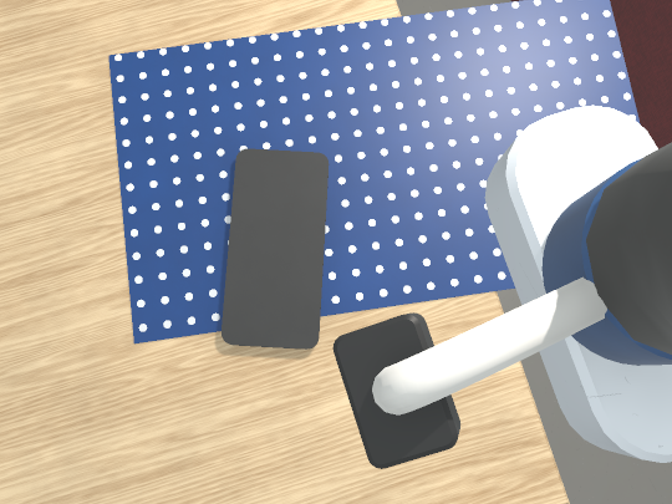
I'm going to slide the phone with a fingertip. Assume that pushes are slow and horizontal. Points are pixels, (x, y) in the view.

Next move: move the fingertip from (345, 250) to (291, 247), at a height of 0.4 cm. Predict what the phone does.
It slides along with almost no turn.

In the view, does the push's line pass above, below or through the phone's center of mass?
Through it

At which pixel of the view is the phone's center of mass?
(276, 246)
